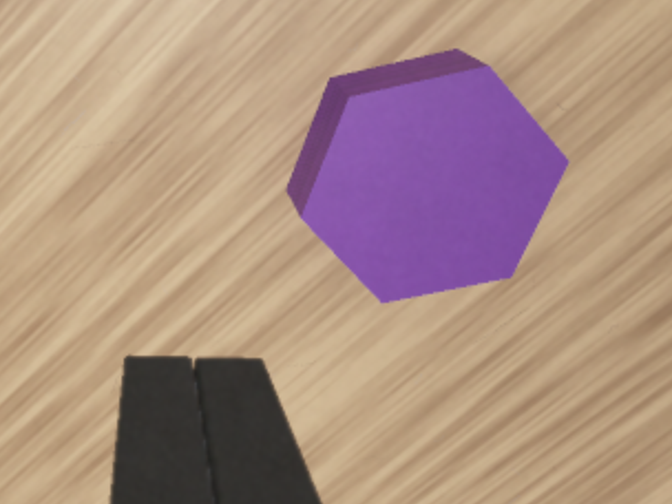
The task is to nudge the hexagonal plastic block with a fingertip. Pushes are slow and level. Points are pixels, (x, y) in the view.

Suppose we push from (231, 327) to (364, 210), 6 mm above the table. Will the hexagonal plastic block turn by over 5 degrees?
No.
